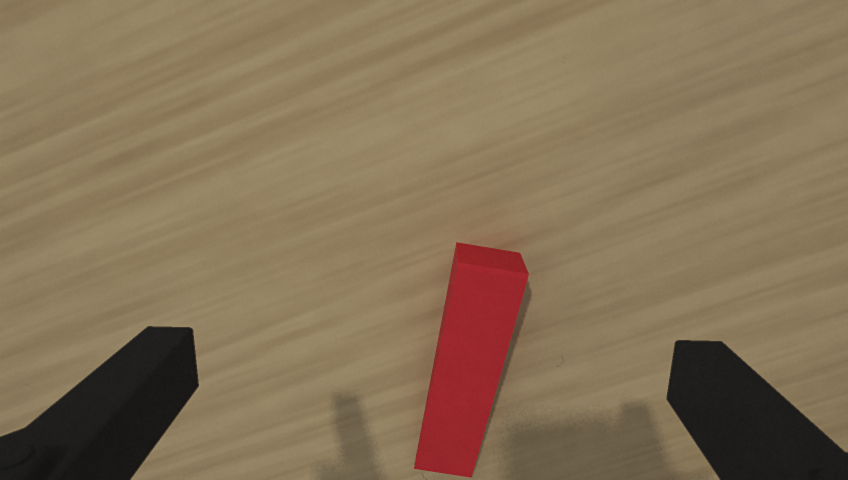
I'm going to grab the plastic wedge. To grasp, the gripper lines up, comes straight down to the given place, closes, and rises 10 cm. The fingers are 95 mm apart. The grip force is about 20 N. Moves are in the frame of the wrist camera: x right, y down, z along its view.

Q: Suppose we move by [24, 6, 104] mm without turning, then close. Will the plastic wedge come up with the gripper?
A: Yes

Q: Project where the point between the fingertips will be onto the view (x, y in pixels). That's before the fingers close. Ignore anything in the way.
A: [493, 324]

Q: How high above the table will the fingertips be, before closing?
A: 4 mm
